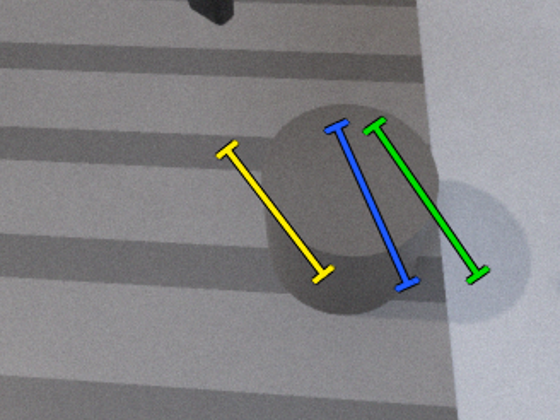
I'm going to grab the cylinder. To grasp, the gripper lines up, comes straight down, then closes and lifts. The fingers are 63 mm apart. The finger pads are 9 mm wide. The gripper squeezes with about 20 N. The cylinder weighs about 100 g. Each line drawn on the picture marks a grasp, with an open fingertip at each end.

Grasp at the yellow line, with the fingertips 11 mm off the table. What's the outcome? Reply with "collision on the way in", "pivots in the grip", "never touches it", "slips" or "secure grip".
collision on the way in
